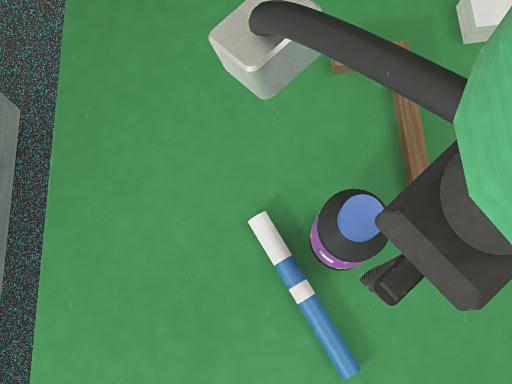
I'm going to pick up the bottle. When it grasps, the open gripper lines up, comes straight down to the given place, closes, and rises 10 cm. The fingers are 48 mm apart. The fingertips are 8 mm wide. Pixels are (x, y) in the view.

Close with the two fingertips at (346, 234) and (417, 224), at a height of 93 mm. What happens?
A finger hits the bottle on the way in.
